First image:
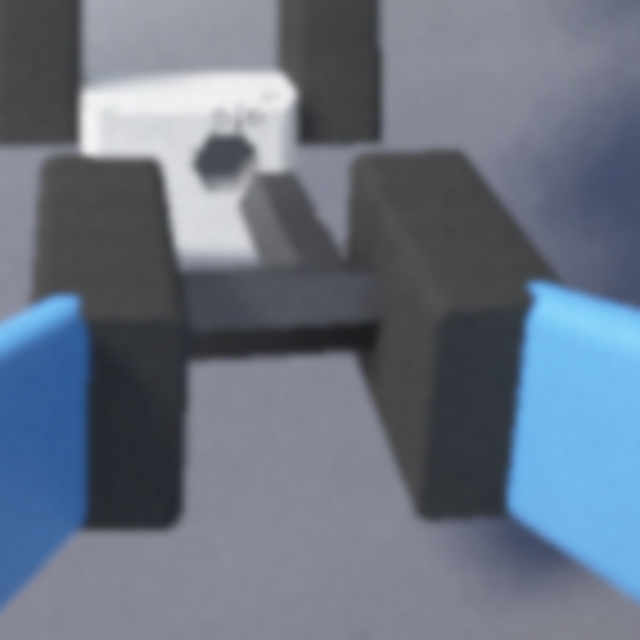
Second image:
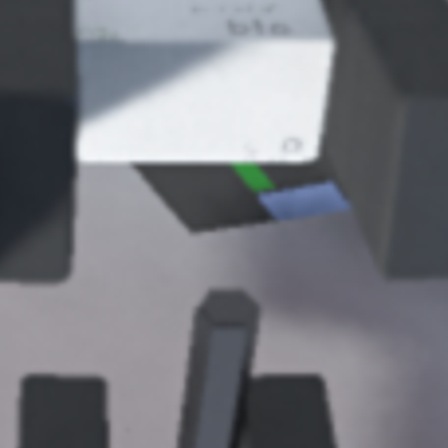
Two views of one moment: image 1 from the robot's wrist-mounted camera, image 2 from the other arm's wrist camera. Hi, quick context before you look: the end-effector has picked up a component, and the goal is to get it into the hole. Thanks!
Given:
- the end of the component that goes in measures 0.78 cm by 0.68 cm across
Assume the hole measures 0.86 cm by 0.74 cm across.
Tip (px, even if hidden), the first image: x=273, y=201
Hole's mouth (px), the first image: x=226, y=163
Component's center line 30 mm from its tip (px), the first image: x=316, y=287
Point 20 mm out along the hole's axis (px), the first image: x=243, y=205
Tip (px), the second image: x=228, y=305
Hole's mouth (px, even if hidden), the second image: x=225, y=127
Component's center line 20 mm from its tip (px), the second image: x=212, y=418
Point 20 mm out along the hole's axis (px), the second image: x=208, y=266
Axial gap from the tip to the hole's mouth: 24.8 mm
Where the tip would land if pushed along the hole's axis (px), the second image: x=251, y=136
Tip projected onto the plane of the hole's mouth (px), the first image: x=248, y=150
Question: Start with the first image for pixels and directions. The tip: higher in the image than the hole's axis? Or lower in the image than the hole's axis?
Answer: Higher
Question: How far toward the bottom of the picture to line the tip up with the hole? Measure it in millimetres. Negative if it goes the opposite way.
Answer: +1.5
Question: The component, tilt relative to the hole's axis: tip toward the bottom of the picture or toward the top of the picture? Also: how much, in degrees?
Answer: 0°
